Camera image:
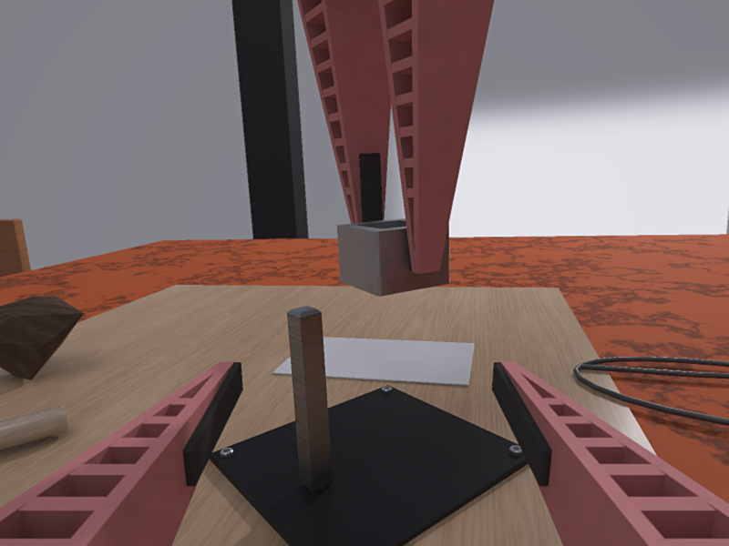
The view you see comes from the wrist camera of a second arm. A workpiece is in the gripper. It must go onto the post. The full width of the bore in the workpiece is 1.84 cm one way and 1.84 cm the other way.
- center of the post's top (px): [303, 309]
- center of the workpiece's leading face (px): [393, 282]
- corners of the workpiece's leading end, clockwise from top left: [338, 281], [405, 271], [451, 283], [378, 297]
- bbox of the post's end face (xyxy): [291, 305, 316, 312]
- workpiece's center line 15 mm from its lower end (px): [391, 239]
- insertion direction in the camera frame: [0.04, 0.98, 0.20]
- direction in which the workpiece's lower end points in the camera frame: [0.05, 0.98, 0.20]
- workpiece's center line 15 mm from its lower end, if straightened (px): [391, 239]
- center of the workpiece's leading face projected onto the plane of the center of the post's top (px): [394, 298]
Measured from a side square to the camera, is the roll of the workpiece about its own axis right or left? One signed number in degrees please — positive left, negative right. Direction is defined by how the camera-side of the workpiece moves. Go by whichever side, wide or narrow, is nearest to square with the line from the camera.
-31
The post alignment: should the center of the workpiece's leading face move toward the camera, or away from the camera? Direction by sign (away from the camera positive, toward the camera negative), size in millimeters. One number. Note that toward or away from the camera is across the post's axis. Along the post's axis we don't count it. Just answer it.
-7.4
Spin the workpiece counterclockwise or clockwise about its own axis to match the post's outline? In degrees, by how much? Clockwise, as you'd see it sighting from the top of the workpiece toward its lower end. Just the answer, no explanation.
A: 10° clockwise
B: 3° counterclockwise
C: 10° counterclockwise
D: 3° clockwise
C
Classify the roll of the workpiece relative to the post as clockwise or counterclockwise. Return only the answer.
clockwise
